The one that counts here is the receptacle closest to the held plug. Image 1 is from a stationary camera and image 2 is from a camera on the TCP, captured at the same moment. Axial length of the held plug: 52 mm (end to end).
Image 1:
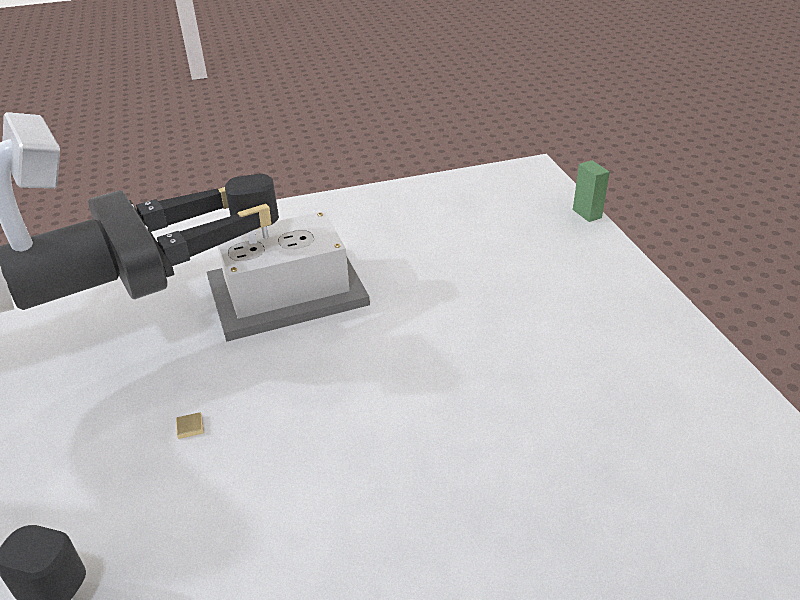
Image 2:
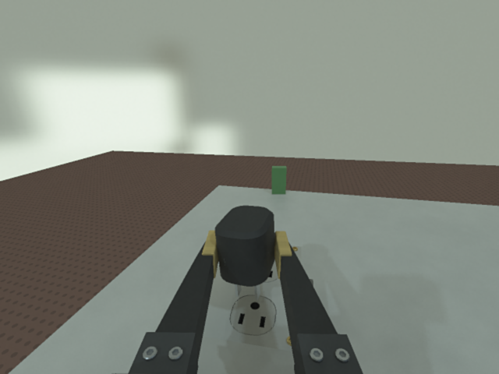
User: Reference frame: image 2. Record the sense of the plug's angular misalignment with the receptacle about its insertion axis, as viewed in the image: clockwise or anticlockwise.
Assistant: clockwise
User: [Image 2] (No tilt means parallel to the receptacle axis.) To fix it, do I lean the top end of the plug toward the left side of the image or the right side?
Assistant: Right side
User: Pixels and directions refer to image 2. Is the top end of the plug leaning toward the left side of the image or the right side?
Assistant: Left side
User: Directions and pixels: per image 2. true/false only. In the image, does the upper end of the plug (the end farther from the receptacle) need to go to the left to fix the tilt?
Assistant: false
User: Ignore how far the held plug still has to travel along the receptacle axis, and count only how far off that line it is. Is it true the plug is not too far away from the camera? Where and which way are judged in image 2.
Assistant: No
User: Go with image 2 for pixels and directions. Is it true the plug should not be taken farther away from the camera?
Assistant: Yes
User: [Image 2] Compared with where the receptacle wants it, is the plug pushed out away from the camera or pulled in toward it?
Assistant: Pushed out
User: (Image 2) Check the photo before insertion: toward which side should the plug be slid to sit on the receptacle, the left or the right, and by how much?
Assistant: The right, 1.3 mm
